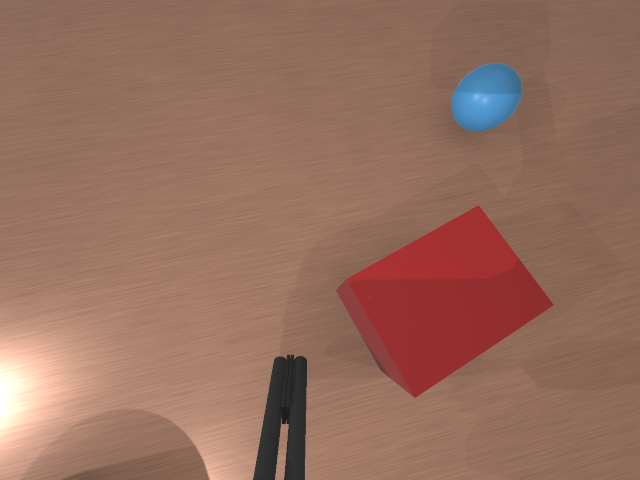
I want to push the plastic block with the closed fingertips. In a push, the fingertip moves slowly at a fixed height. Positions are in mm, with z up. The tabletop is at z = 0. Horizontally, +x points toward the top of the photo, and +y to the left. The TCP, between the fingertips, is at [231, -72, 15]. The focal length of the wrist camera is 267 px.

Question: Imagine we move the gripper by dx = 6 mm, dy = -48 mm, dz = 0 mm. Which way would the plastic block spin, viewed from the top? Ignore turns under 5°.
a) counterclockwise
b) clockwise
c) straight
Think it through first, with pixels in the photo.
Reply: The push goes from [290, 362] to [395, 347].
In the photo, it goes mostly right.
The center of mass is at [424, 296]. Projected to the push's height, it's at [417, 297].
The push's line passes below the center of mass.
Pushing right, below the center of mass, turns it counterclockwise.
Answer: a

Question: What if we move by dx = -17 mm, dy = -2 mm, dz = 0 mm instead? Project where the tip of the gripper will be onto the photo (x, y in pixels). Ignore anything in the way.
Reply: [295, 404]
